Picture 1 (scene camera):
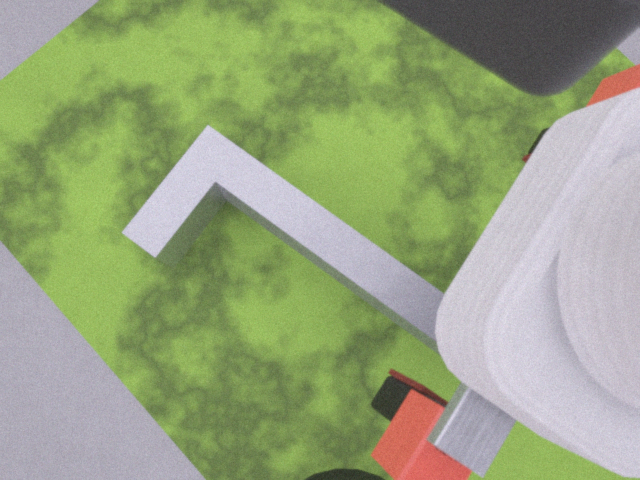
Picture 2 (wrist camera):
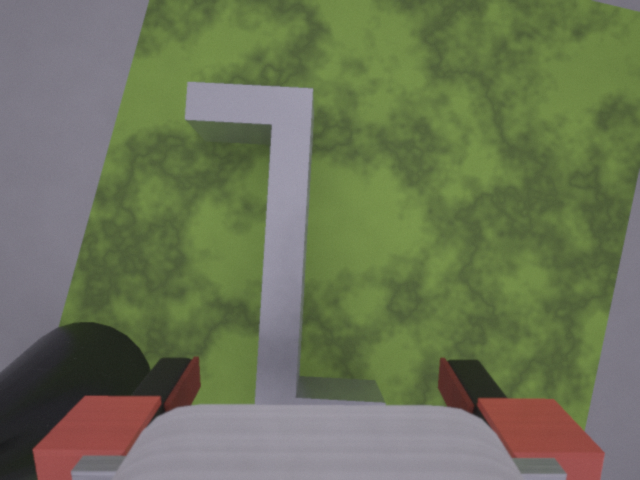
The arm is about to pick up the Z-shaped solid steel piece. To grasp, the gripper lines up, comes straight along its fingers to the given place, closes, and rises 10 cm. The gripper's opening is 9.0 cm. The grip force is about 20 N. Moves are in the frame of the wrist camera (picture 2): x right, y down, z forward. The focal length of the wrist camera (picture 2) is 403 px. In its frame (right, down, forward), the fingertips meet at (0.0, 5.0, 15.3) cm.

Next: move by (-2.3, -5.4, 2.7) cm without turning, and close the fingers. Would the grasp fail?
No.
